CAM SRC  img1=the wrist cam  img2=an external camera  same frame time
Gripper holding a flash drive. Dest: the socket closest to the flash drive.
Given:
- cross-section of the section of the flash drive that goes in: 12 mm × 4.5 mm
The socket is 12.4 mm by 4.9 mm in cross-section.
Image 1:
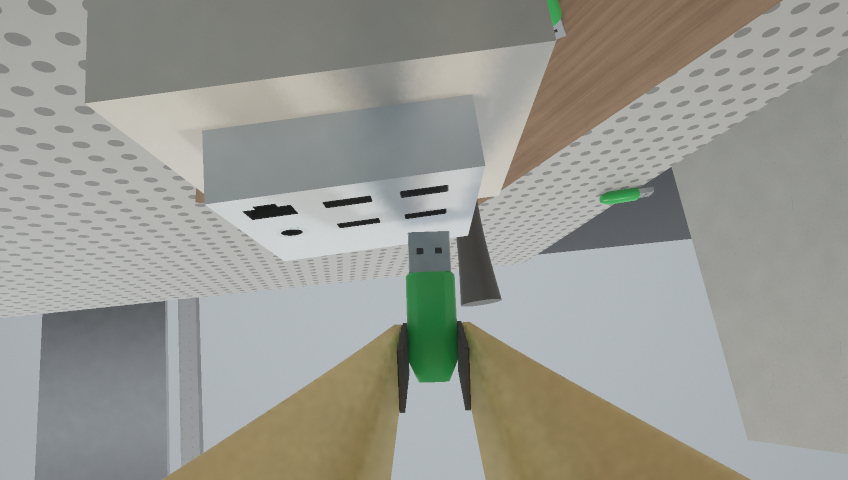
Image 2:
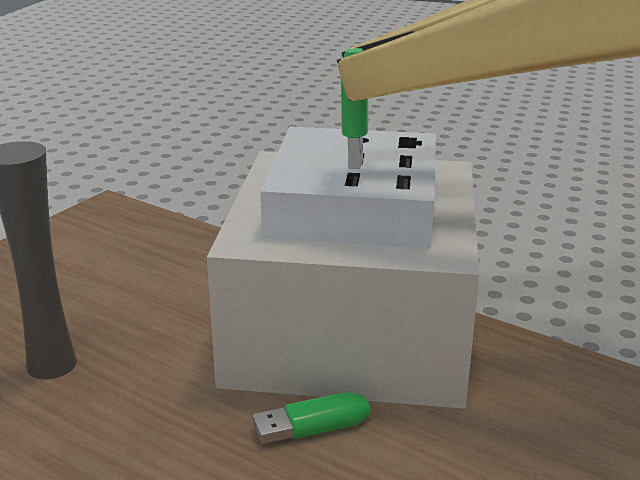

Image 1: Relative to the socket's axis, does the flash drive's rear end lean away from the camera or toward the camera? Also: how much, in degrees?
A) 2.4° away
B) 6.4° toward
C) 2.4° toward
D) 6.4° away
A
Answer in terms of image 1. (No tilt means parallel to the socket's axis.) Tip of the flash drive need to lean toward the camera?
No
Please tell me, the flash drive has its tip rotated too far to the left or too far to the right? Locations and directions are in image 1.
Too far to the right.
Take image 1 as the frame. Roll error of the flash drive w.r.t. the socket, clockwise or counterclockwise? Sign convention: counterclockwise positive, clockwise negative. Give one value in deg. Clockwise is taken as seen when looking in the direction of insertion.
0.0
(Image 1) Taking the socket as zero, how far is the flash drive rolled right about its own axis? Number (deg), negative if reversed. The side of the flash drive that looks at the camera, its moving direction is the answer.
0.0
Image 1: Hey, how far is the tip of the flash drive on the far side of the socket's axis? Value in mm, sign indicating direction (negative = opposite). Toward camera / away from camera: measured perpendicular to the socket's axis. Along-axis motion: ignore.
-1.0
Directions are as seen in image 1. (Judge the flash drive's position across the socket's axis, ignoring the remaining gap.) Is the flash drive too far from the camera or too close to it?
Too close to the camera, by 1.0 mm.
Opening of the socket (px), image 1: (425, 213)
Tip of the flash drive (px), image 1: (428, 233)
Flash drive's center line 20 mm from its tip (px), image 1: (431, 301)
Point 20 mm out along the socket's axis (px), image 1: (435, 279)
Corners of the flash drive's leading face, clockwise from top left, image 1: (407, 232), (449, 230), (448, 234), (408, 235)
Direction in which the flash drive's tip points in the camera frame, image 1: [-0.04, -0.98, 0.19]
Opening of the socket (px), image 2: (352, 179)
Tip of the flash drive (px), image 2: (355, 164)
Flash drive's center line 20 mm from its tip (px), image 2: (354, 111)
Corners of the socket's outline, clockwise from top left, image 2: (347, 172), (360, 173), (357, 186), (344, 186)
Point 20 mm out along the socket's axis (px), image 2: (353, 129)
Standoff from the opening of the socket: 6.3 mm
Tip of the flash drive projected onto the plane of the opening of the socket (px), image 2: (355, 179)
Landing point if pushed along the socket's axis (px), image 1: (425, 212)
